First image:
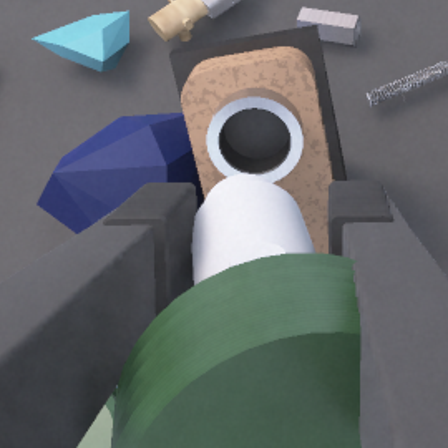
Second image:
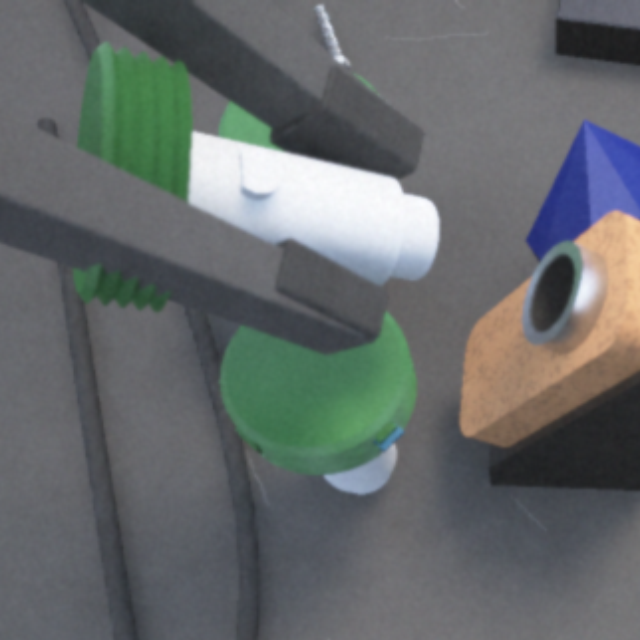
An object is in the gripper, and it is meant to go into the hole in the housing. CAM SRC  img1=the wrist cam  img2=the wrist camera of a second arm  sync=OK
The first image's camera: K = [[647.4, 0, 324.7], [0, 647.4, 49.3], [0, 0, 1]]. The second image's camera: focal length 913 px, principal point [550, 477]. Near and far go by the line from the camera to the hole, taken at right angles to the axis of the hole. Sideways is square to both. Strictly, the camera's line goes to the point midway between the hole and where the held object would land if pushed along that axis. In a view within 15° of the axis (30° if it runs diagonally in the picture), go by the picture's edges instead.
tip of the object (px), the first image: [242, 208]
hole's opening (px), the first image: [254, 142]
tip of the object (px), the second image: [421, 240]
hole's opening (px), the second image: [551, 293]
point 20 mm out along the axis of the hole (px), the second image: [473, 262]
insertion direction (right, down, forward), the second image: [0.83, 0.23, 0.51]
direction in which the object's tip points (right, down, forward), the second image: [0.84, 0.04, 0.55]
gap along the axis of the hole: 32.4 mm
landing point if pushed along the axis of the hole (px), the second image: [550, 292]
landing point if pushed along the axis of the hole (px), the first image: [254, 142]
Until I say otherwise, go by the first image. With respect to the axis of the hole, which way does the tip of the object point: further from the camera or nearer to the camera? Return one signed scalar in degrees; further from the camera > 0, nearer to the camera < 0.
2
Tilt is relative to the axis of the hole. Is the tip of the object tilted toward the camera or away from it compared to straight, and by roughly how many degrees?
Away from the camera, 2°
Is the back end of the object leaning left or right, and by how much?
Right, 11°
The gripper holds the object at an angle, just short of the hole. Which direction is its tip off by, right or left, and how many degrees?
Left, 11 degrees
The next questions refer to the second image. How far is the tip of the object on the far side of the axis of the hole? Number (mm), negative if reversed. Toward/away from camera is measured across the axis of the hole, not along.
0.2
